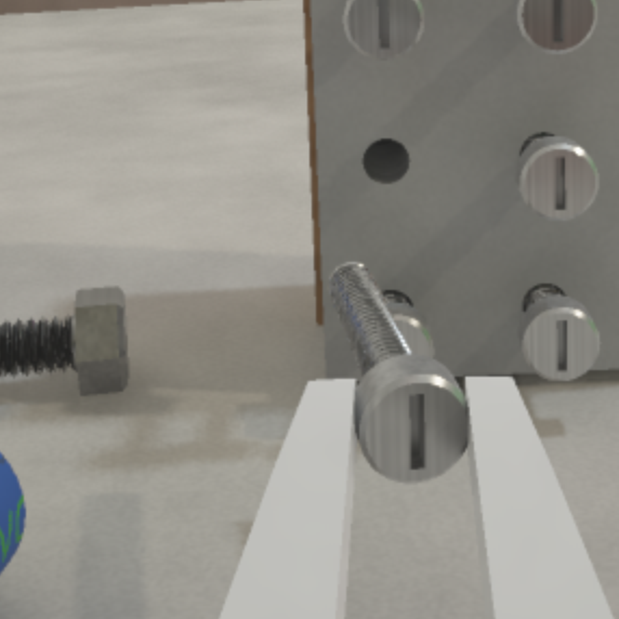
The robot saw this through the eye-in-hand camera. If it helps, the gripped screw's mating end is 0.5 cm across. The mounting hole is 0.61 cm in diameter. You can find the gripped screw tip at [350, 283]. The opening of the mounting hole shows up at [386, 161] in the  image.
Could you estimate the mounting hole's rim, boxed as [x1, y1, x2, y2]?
[362, 138, 409, 183]
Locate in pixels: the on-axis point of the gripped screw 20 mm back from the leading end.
[382, 355]
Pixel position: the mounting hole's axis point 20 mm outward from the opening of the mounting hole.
[391, 204]
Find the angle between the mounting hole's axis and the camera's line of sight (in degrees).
14
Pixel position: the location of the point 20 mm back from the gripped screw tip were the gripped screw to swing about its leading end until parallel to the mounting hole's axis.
[350, 355]
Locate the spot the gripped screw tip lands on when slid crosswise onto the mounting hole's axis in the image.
[393, 229]
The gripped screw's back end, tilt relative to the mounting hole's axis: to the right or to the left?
Right
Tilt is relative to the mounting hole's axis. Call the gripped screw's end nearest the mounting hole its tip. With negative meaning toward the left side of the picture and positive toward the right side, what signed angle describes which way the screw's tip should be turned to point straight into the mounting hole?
+9°
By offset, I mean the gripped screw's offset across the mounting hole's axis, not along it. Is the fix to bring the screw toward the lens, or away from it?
Toward the lens, 5.7 mm.
